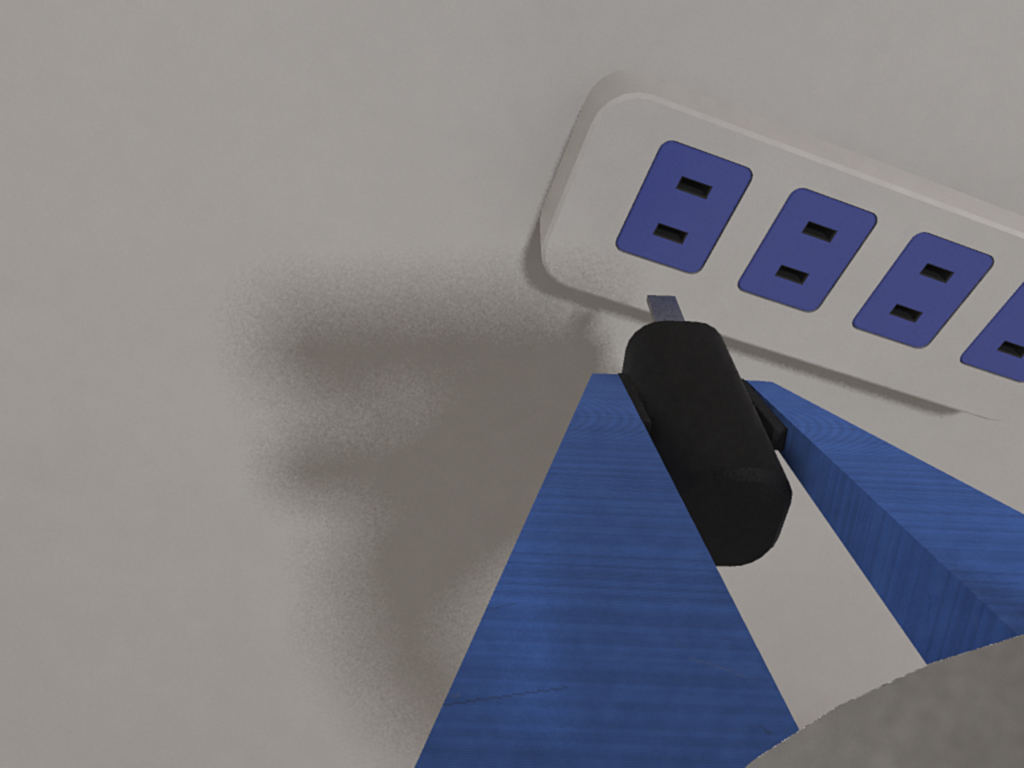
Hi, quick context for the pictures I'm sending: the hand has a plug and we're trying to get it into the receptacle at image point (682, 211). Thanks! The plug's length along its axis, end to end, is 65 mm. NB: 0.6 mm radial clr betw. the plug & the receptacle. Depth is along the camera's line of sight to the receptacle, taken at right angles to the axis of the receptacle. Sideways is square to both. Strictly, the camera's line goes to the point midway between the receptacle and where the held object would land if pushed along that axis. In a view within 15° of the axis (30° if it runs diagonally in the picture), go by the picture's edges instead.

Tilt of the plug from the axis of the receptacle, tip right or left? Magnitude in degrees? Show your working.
Tip at (655, 321)
50 mm back along its center line: (704, 465)
If it were straight, that would be at (695, 470)
The difference has a component of 10.8 px right
At about 5.73 px/mm, that's 10.8 / 5.73 = 1.9 mm
Its rear end leans asin(1.9 / 50) = 2° that way, so its tip points left
Answer: 2° left

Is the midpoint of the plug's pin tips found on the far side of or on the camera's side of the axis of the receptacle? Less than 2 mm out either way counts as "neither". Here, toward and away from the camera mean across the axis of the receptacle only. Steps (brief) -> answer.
Tip at (655, 321), receptacle at (682, 211)
Gap along the axis ≈ 25.2 mm
Pushed straight in, it lands at (642, 269)
Its miss has a component of 41.9 px away from the camera
Scale that way ≈ 3.55 px/mm
Offset = 41.9 / 3.55 = 11.8 mm
Answer: far side

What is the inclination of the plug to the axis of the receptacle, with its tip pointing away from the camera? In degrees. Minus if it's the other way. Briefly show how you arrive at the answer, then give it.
Tip at (655, 321)
50 mm back along its center line: (704, 465)
If it were straight, that would be at (695, 470)
The difference has a component of 1.8 px towards the camera
At about 4.09 px/mm, that's 1.8 / 4.09 = 0.4 mm
Its rear end leans asin(0.4 / 50) = 0° that way
Answer: 0

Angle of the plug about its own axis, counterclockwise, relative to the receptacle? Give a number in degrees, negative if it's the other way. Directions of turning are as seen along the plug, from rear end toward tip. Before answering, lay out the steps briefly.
Across its tip, its midline runs from (642, 321) to (669, 322)
Matched to the receptacle, that would run from (643, 318) to (668, 325)
So it's rolled about 16° counterclockwise
Answer: 16

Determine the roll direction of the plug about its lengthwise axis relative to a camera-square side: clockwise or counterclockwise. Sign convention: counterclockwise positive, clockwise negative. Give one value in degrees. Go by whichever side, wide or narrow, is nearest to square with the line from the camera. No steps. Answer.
-25
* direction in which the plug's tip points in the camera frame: [-0.02, -0.58, 0.82]
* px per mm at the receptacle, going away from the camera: 3.7
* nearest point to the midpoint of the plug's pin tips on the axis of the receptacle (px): (701, 258)
